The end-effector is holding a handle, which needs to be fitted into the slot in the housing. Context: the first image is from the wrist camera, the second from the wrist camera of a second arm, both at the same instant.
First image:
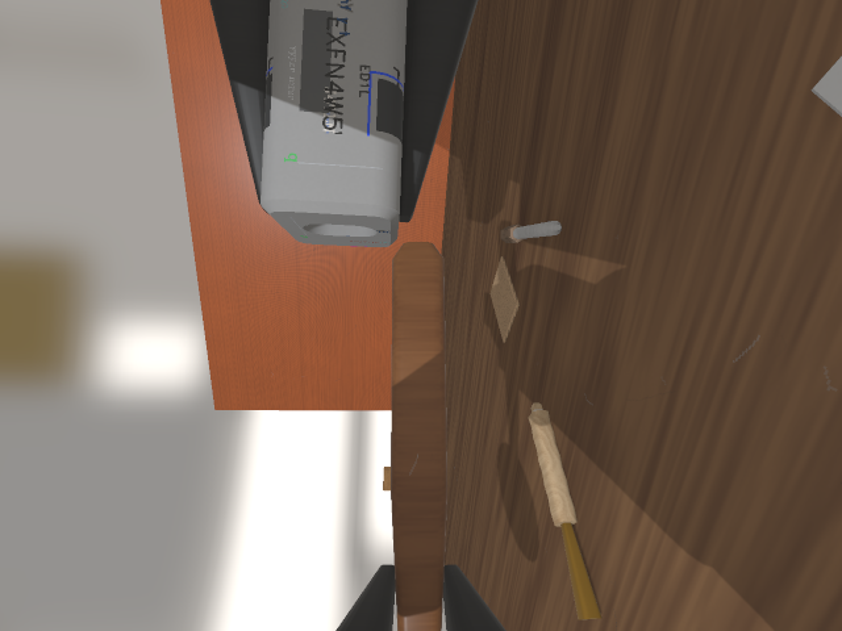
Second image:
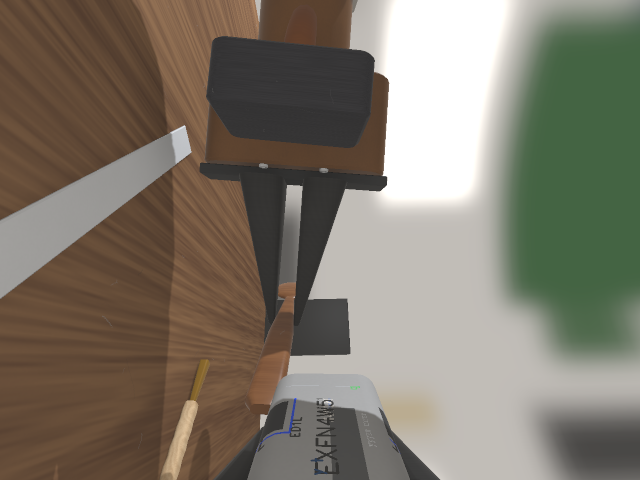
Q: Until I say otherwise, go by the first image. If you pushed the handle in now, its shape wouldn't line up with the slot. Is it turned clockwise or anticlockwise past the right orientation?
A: It's turned anticlockwise past it.
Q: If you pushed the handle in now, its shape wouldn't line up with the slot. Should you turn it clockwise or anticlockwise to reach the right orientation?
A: Turn it clockwise.
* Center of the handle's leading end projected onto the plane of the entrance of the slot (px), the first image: (418, 232)
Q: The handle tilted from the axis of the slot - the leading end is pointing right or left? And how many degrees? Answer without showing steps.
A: Left, 1.3°
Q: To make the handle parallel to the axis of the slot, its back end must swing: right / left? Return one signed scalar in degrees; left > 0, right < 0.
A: 1.3
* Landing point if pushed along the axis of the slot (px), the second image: (259, 415)
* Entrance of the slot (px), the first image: (340, 230)
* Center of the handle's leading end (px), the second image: (261, 409)
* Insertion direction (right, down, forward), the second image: [0.00, -0.02, -1.00]
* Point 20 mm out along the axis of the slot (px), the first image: (337, 307)
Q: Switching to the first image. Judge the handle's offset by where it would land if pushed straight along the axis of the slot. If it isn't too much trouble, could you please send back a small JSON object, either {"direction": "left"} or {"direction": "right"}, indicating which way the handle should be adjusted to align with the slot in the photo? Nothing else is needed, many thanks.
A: {"direction": "left"}
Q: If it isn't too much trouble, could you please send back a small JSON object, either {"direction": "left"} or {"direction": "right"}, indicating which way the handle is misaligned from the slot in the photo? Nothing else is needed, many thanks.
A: {"direction": "right"}
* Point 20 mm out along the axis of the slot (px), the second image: (322, 393)
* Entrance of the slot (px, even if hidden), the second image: (322, 424)
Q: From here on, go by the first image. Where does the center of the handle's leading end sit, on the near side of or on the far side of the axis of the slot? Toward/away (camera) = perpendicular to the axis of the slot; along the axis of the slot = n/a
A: Near side
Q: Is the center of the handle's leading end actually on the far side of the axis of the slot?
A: No
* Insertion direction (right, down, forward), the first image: [0.03, -1.00, 0.04]
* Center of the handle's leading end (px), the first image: (418, 244)
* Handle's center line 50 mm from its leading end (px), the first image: (418, 446)
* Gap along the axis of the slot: 3.3 mm
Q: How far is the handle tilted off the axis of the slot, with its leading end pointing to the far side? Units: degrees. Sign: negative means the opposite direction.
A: 7.7
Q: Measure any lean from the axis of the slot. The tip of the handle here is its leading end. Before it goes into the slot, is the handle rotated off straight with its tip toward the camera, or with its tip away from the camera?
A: It's rotated with its tip away from the camera.
